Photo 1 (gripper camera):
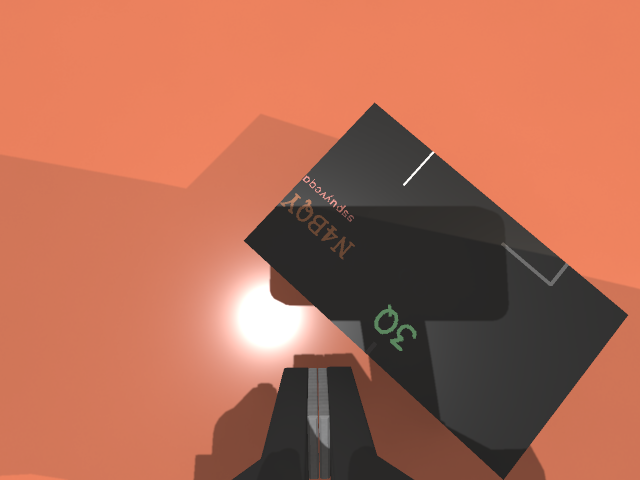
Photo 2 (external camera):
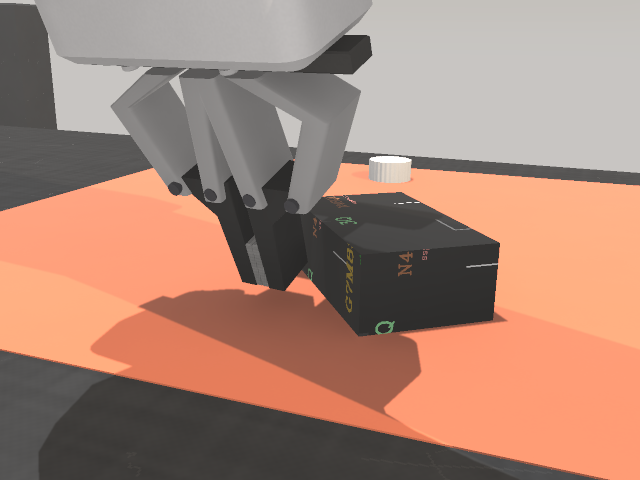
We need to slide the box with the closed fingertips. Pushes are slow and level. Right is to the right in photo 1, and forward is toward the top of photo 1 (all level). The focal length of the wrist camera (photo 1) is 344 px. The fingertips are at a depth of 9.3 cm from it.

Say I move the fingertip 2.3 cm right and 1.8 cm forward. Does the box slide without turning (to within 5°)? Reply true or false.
false
